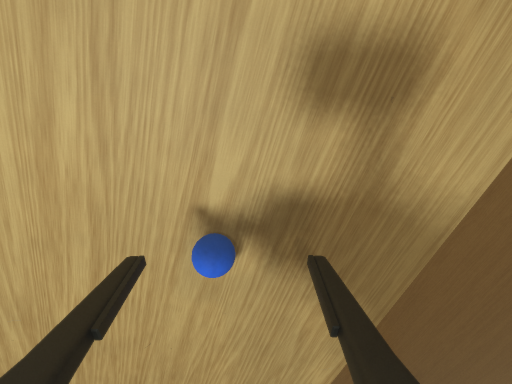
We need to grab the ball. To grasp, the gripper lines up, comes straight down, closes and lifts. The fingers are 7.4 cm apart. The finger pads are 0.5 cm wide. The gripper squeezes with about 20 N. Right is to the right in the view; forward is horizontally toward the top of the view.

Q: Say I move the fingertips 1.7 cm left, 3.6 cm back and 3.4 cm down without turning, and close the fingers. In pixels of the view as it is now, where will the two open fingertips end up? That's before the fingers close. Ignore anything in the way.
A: (152, 267) and (265, 266)

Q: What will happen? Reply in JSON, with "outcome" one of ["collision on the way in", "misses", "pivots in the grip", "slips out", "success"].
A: {"outcome": "slips out"}

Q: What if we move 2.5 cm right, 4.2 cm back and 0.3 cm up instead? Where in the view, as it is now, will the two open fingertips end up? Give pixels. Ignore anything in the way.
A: (207, 325) and (347, 324)

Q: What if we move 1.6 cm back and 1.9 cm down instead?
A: (166, 258) and (296, 257)

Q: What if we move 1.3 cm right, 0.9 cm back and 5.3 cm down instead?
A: (199, 215) and (306, 215)

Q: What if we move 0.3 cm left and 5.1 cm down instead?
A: (174, 205) and (285, 206)
